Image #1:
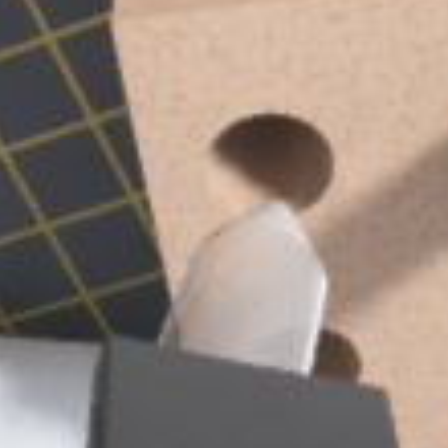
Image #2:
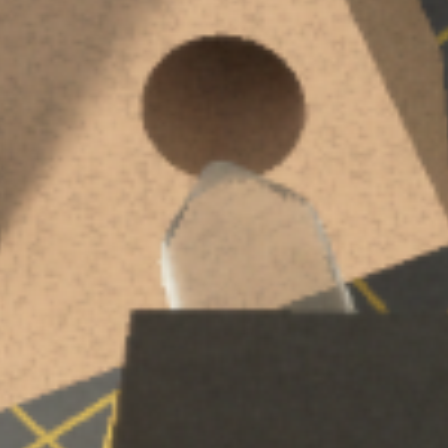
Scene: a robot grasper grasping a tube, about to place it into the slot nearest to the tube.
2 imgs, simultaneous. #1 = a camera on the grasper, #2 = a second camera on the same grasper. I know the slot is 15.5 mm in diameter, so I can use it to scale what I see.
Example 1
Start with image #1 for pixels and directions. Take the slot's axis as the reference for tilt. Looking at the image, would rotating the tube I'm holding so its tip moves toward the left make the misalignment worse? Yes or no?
No
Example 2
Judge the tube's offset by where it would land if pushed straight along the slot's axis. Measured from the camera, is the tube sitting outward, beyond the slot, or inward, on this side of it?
Inward
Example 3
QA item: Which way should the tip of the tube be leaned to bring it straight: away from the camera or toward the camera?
The tip should be leaned 3° toward the camera.
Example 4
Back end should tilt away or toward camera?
away
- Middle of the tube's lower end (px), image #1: (274, 214)
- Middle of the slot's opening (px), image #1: (269, 168)
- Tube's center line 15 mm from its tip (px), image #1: (252, 292)
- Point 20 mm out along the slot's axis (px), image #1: (276, 271)
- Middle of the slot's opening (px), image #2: (223, 110)
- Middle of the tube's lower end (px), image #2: (220, 178)
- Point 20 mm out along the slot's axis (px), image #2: (214, 224)
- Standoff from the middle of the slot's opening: 10.7 mm
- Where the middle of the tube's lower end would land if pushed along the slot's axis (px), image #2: (224, 119)
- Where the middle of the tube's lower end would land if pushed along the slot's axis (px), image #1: (271, 161)
